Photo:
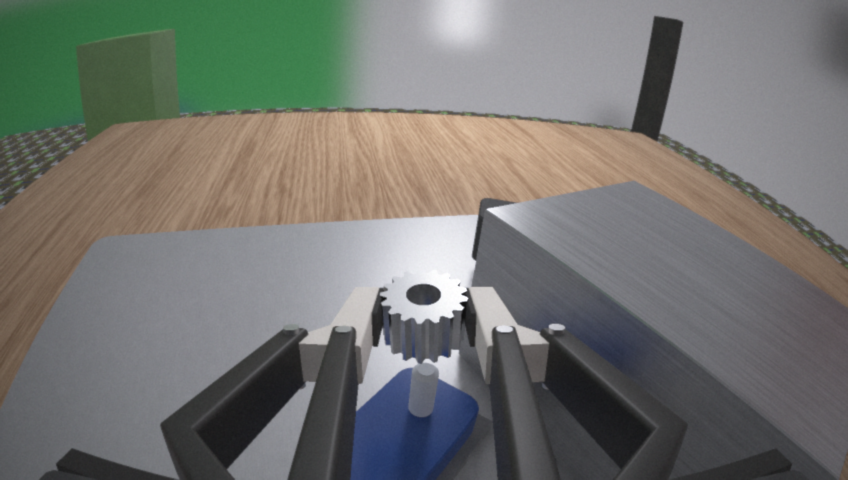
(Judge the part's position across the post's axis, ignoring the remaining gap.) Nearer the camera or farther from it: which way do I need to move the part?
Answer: Nearer the camera.

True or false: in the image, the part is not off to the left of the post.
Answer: False

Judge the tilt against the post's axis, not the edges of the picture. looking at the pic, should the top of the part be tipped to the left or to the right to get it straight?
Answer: right

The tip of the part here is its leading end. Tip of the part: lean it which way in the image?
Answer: Left
